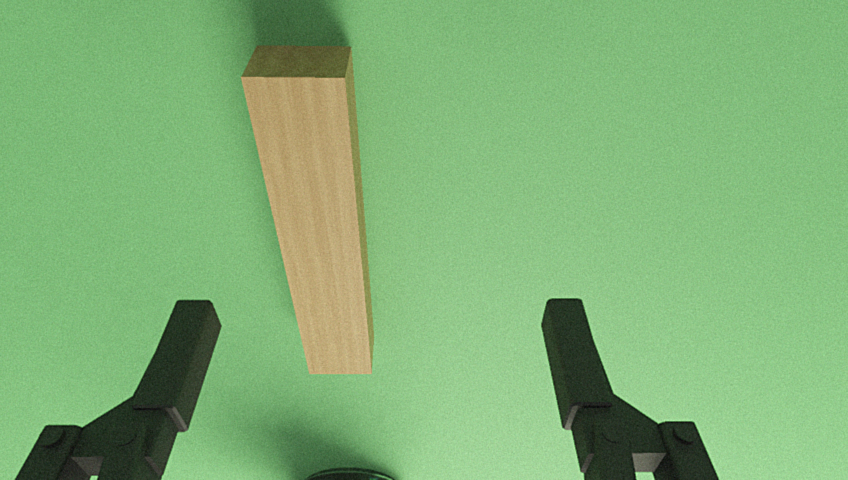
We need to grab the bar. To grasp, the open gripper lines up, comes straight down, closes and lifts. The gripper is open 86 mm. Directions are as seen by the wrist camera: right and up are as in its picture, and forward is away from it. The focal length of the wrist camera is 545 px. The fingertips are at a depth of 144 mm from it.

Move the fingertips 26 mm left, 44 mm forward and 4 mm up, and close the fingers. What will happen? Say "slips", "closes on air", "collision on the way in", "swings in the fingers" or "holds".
closes on air

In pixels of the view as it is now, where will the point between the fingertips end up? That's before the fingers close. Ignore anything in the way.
[315, 283]
